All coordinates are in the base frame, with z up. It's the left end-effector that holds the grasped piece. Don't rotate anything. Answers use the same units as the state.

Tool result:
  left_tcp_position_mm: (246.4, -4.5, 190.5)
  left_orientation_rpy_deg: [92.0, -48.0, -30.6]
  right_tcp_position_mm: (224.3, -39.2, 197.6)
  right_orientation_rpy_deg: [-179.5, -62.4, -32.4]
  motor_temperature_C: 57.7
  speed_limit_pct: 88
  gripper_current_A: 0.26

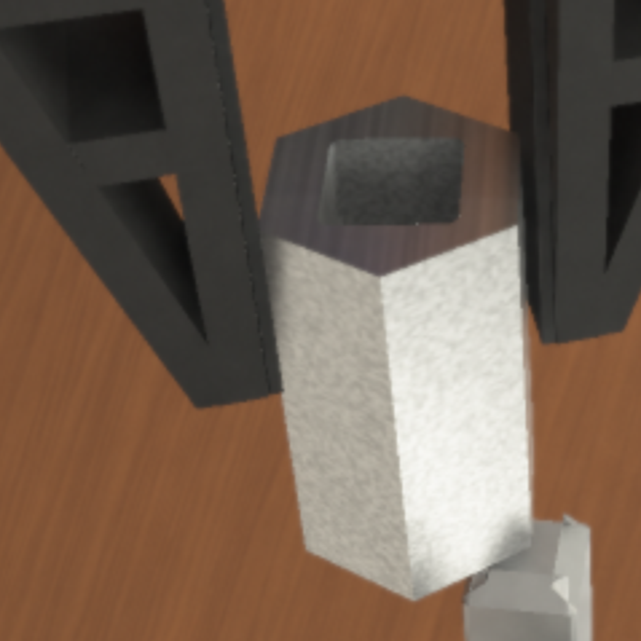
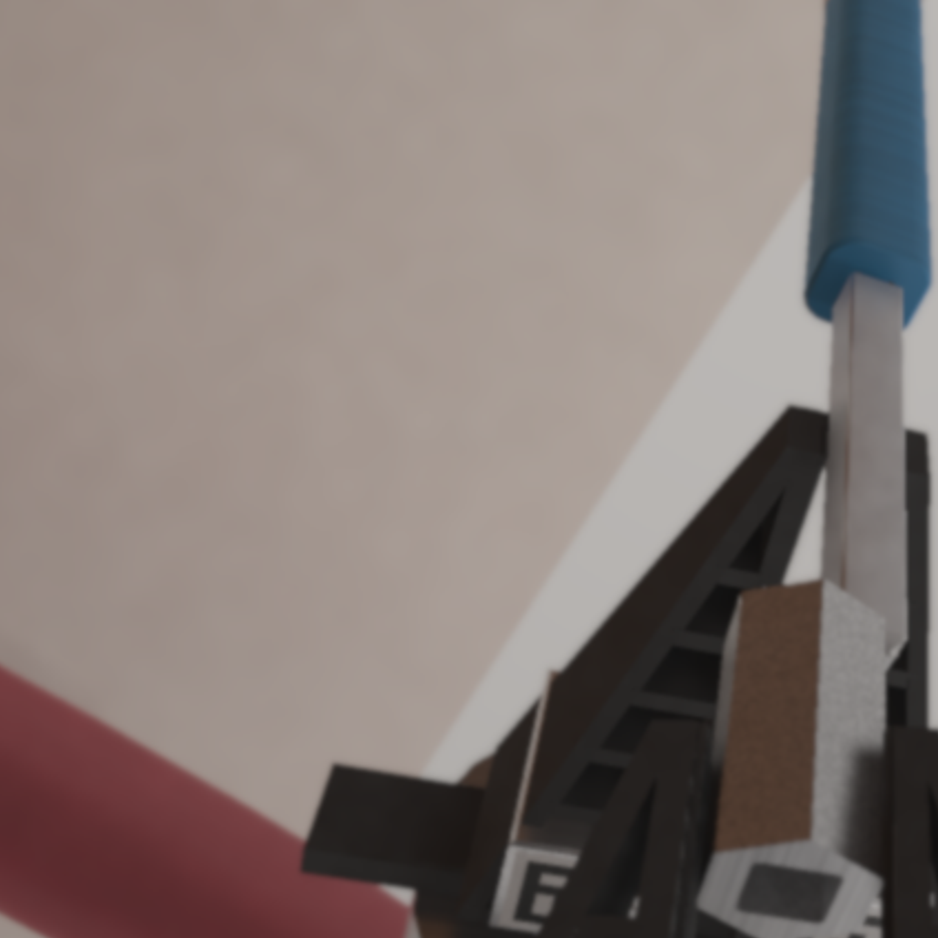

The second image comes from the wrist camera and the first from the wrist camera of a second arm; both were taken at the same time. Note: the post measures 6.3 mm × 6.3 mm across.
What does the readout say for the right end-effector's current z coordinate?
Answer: 197.6
